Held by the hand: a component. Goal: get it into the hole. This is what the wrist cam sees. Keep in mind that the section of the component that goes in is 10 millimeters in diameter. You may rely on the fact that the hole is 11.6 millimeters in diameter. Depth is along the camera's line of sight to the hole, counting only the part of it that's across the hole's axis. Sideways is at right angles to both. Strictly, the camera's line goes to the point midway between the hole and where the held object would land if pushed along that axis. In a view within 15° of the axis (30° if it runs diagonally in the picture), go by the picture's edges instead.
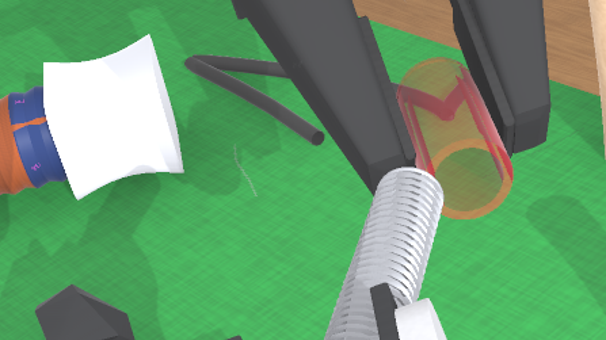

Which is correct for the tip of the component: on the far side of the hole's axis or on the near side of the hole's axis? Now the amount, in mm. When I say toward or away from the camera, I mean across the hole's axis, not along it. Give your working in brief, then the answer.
Tip at (410, 194), hole at (468, 180)
Gap along the axis ≈ 25.1 mm
Pushed straight in, it lands at (389, 122)
Its miss has a component of 81.2 px to the near side
Scale that way ≈ 5.52 px/mm
Offset = 81.2 / 5.52 = 14.7 mm
=> 14.7 mm to the near side
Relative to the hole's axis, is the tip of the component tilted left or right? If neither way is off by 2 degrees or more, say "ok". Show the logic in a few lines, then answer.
Tip at (410, 194)
30 mm back along its center line: (370, 325)
If it were straight, that would be at (443, 306)
The difference has a component of 75.7 px left
At about 8.08 px/mm, that's 75.7 / 8.08 = 9.4 mm
Its back end leans asin(9.4 / 30) = 18° that way, so its tip points right
=> right
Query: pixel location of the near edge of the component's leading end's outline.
(400, 166)
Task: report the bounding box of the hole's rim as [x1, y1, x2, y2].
[432, 148, 503, 211]
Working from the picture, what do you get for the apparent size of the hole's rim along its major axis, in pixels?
72
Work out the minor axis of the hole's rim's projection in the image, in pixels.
61
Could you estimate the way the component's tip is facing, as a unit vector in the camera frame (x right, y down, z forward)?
[0.28, -0.64, 0.71]
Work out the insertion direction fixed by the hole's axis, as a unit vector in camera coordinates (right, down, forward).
[-0.01, -0.57, 0.82]
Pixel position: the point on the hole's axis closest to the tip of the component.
(497, 256)
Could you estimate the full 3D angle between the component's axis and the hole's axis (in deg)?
18
